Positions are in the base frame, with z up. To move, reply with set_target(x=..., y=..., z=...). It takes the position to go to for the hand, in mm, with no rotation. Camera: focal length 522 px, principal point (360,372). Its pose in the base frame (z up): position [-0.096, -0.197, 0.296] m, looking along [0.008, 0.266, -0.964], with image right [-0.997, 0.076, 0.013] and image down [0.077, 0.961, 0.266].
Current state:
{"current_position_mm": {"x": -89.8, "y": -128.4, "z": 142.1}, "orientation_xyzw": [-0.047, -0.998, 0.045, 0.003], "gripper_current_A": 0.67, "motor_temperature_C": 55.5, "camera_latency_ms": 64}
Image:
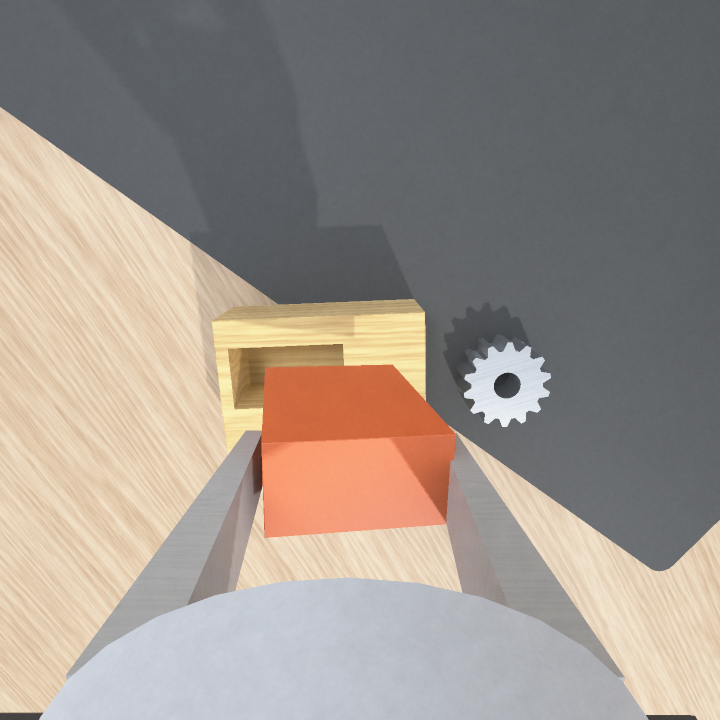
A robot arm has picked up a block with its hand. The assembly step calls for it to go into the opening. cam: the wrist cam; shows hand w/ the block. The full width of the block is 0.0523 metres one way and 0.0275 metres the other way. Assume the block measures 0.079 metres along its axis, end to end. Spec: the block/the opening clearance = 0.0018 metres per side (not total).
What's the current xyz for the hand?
{"x": -89.8, "y": -128.4, "z": 142.1}
